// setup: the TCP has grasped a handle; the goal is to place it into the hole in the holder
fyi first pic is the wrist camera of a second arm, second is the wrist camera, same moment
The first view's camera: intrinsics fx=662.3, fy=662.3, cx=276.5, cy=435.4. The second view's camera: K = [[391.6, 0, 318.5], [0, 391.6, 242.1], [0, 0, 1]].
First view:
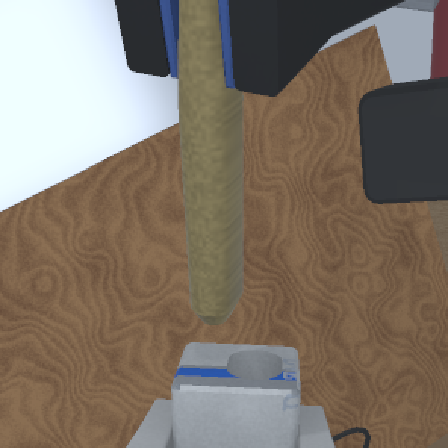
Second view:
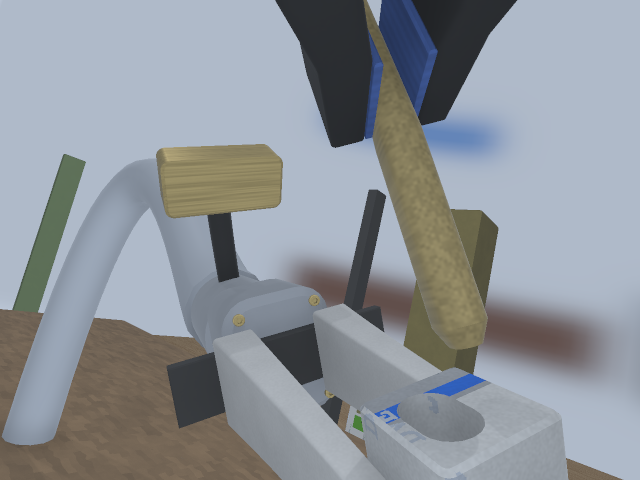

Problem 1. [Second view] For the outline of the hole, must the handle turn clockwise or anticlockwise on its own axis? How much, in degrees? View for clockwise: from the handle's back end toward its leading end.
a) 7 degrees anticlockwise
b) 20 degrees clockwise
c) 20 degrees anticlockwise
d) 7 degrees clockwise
c
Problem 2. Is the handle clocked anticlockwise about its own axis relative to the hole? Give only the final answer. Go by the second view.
no
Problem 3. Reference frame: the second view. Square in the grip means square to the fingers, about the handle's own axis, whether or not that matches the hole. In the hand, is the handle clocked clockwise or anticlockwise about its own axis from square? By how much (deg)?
0 degrees
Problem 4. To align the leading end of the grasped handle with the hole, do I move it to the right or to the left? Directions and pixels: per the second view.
left
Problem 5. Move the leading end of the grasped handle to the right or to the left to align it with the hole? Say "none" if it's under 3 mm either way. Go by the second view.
left
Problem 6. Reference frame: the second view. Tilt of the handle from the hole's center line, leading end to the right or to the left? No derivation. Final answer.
right
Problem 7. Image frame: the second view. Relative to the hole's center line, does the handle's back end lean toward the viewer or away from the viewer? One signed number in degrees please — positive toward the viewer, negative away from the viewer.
-13
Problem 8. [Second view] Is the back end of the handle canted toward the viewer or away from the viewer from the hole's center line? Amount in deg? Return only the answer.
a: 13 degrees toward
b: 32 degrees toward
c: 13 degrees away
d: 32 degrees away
c
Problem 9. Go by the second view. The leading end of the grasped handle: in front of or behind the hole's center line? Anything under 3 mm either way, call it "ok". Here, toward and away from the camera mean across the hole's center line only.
behind
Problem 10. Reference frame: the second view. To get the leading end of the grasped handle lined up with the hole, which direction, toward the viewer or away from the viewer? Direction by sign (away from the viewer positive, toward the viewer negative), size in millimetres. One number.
-5.1
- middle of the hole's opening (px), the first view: [254, 364]
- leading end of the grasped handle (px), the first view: [217, 314]
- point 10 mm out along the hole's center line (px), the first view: [256, 319]
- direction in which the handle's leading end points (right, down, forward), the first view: [-0.04, 0.71, 0.71]
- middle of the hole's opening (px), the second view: [438, 414]
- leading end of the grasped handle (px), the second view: [465, 345]
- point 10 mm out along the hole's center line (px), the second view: [430, 361]
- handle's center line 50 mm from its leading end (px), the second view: [386, 104]
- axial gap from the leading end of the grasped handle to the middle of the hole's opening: 10.7 mm
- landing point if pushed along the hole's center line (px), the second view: [472, 399]
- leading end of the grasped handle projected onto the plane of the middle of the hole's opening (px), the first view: [217, 362]
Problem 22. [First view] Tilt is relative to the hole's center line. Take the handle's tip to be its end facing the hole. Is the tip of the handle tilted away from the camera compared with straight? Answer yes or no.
yes
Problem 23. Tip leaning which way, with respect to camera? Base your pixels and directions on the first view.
Away from the camera.
